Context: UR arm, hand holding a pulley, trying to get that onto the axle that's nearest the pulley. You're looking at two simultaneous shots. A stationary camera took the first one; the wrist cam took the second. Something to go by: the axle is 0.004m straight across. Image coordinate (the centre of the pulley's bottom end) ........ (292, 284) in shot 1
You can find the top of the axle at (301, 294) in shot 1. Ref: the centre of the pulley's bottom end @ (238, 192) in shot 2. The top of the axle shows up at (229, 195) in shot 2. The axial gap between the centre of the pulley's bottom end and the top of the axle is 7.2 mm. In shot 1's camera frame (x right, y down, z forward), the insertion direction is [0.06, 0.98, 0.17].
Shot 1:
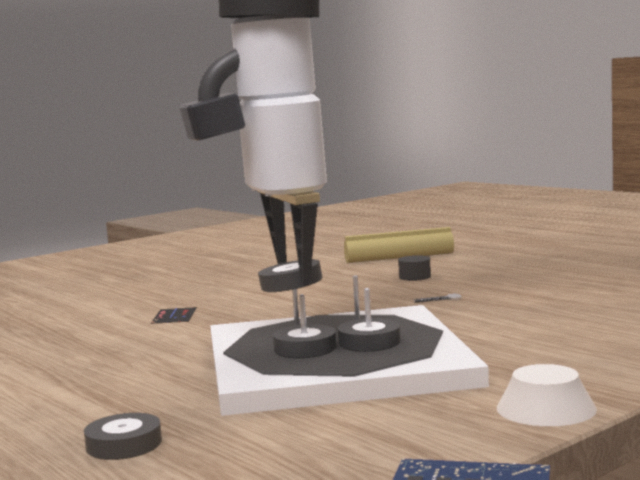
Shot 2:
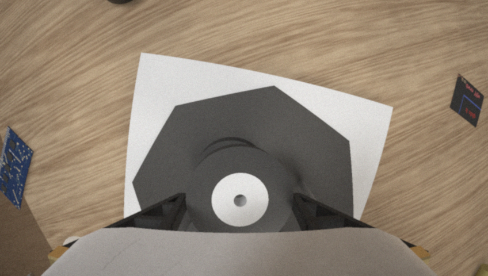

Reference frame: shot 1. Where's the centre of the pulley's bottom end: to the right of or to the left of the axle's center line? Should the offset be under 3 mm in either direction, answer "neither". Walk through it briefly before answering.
Leading end at (292, 284), axle at (301, 294)
Gap along the axis ≈ 7.2 mm
Pushed straight on, it lands at (292, 294)
Its miss has a component of 8.8 px left
Scale that way ≈ 1.47 px/mm
Offset = 8.8 / 1.47 = 6.0 mm
=> left
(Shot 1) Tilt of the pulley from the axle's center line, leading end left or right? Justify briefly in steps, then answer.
Leading end at (292, 284)
10 mm back along its center line: (289, 269)
If it were straight, that would be at (291, 269)
The difference has a component of 1.8 px left
At about 1.47 px/mm, that's 1.8 / 1.47 = 1.2 mm
Its back end leans asin(1.2 / 10) = 7° that way, so its leading end points right
=> right
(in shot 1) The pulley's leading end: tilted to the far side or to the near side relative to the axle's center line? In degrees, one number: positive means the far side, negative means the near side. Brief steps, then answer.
If it were straight, the pulley would be seen about 78° from end-on
It's seen about 79° from end-on
Its back end leans 79 - 78 = 1° to the far side, so its leading end points to the near side
=> -1
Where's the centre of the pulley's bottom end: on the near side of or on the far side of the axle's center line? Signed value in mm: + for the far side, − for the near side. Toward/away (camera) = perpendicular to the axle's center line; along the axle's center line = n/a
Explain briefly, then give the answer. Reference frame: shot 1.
Shot 1: leading end at (292, 284), axle at (301, 294)
Shot 2: leading end at (238, 192), axle at (229, 195)
Let g be the gap along the axis, d the offset away from shot 1's camera, and s the offset to the right in shot 1
s ≈ -6.0 mm
In shot 1 it looks 7.6 mm out along the axis: 0.97 g + 0.23 d = 7.6
In shot 2 it looks 3.8 mm across the axis (right is positive): 0.98 d - 0.2 s = 3.8
Solving: g = 7.2 mm, d = 2.7 mm
=> 2.7
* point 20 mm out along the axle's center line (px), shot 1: (299, 265)
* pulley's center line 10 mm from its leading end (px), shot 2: (239, 199)
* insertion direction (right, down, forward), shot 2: [0.00, -0.18, 0.98]
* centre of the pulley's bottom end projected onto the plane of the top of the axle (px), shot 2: (238, 186)
